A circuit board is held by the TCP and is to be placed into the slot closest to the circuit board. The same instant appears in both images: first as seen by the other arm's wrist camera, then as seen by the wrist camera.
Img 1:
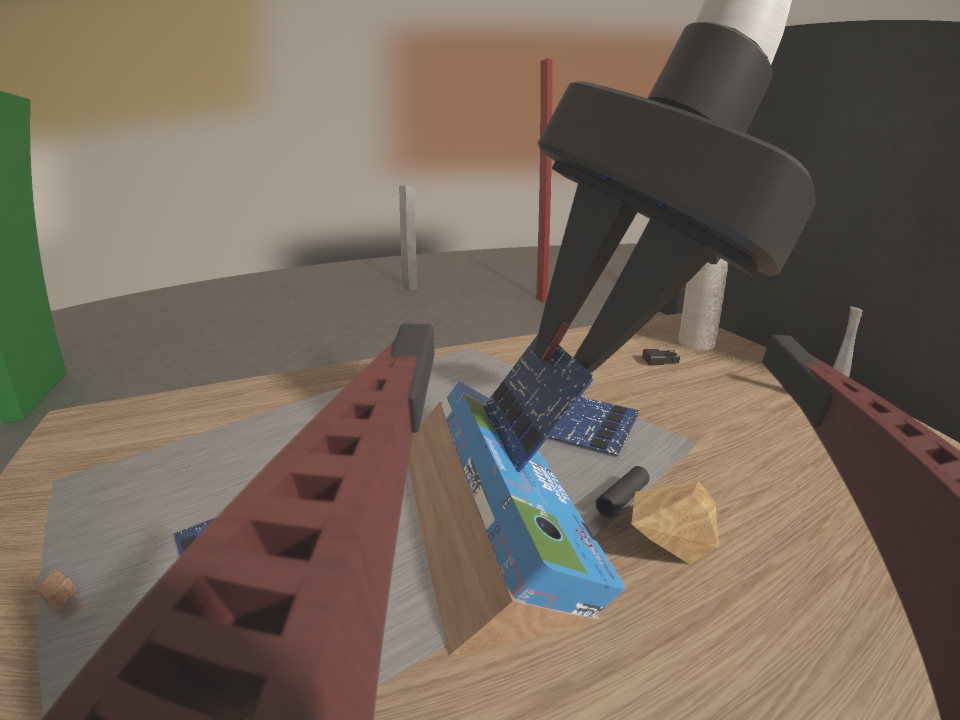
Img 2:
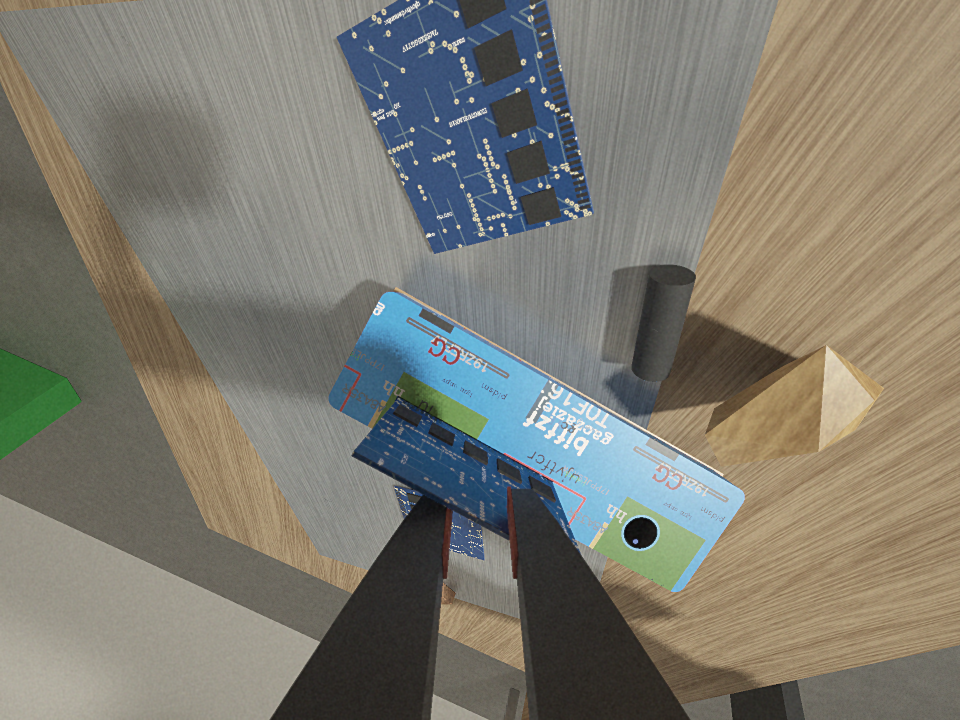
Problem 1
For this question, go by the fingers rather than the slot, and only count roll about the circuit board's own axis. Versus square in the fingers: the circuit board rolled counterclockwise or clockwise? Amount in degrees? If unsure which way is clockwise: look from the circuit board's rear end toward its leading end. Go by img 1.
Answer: Clockwise, 30°
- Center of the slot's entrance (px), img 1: (499, 435)
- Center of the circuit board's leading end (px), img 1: (499, 435)
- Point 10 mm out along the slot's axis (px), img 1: (509, 422)
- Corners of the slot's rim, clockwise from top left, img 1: (482, 406), (485, 407), (520, 472), (516, 470)
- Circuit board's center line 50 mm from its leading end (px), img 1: (553, 366)
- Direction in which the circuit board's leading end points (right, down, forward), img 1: [-0.58, 0.79, 0.17]
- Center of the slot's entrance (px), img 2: (475, 441)
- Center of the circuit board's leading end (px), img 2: (475, 442)
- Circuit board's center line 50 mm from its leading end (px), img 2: (473, 499)
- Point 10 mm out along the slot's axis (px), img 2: (474, 450)
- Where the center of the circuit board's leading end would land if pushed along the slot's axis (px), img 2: (475, 442)
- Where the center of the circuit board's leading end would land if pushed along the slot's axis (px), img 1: (499, 436)
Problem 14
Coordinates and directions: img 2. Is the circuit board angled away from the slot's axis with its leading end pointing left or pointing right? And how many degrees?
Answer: 0°
